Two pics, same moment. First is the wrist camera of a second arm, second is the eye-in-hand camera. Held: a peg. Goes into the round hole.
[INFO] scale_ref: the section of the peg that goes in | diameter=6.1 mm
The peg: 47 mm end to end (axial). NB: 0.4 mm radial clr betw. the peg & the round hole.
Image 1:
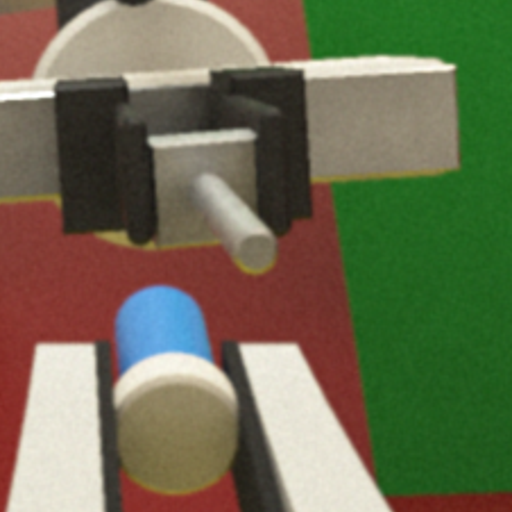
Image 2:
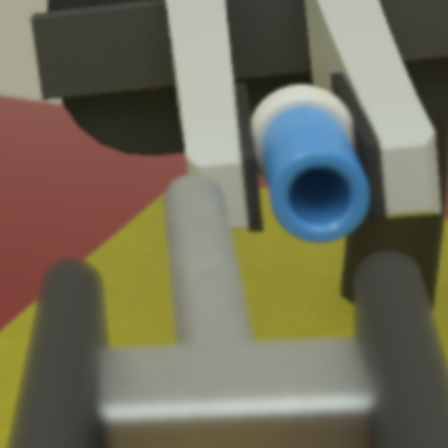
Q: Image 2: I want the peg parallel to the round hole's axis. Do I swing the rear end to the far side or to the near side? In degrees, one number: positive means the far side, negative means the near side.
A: -8

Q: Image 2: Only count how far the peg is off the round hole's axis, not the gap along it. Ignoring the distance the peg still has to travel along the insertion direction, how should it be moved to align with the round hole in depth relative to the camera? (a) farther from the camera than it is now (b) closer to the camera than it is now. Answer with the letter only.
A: a

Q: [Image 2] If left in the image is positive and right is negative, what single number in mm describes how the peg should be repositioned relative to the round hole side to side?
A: -13.2 mm
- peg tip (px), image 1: (256, 251)
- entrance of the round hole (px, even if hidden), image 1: (159, 326)
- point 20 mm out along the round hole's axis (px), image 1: (149, 265)
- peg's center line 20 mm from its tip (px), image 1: (229, 219)
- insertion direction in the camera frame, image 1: [0.00, 0.28, -0.96]
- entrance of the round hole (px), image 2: (319, 198)
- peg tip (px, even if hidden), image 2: (193, 199)
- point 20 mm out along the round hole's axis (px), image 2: (339, 263)
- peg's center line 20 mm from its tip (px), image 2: (208, 300)
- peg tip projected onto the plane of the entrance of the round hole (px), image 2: (194, 165)
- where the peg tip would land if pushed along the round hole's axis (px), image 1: (270, 288)

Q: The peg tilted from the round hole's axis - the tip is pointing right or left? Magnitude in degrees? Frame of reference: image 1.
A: right, 5°

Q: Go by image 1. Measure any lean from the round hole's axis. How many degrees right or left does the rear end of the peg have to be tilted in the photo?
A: 5° right.

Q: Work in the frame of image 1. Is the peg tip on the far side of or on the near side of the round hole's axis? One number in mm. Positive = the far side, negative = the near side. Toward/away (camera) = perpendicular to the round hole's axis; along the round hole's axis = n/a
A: -1.4

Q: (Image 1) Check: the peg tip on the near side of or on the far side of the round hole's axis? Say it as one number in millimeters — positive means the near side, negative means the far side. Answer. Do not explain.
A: 1.4
